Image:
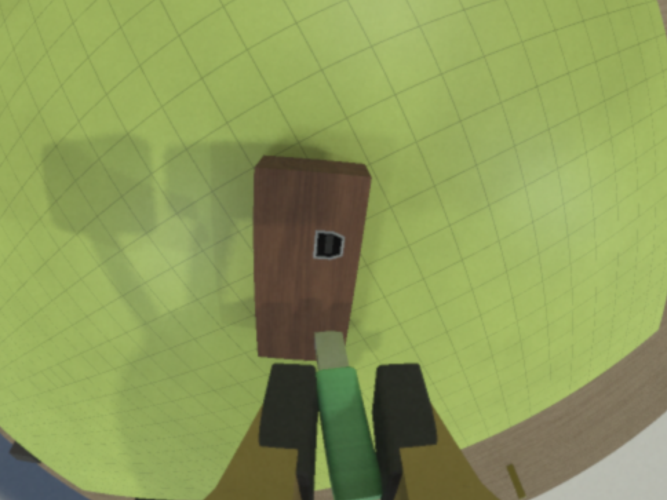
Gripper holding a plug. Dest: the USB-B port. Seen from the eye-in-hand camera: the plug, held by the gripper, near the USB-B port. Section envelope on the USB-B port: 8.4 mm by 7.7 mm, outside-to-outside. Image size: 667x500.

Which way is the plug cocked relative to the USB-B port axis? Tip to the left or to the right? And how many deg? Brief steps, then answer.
Tip at (328, 339)
30 mm back along its center line: (347, 444)
If it were straight, that would be at (333, 436)
The difference has a component of 14.1 px to the right
At about 4.75 px/mm, that's 14.1 / 4.75 = 3.0 mm
Its tail end leans asin(3.0 / 30) = 6° that way, so its tip points to the left
=> Left, 6°

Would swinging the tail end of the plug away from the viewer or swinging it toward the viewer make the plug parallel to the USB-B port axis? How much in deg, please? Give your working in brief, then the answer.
Tip at (328, 339)
30 mm back along its center line: (347, 444)
If it were straight, that would be at (333, 436)
The difference has a component of 12.7 px away from the viewer
At about 2.09 px/mm, that's 12.7 / 2.09 = 6.1 mm
Its tail end leans asin(6.1 / 30) = 12° that way, so its tip points toward the viewer
=> Toward, 12°

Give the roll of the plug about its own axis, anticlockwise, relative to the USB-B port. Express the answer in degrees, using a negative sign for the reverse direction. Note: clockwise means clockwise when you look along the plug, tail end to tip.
5

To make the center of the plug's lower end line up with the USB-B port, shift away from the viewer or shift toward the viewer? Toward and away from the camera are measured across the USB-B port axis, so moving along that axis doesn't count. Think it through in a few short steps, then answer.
Tip at (328, 339), USB-B port at (329, 245)
Gap along the axis ≈ 25.8 mm
Pushed straight in, it lands at (326, 285)
Its miss has a component of 39.5 px away from the viewer
Scale that way ≈ 2.65 px/mm
Offset = 39.5 / 2.65 = 14.9 mm
=> Toward
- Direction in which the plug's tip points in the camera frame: [-0.17, -0.56, 0.81]
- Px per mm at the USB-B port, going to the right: 3.2
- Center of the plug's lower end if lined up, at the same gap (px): (331, 295)
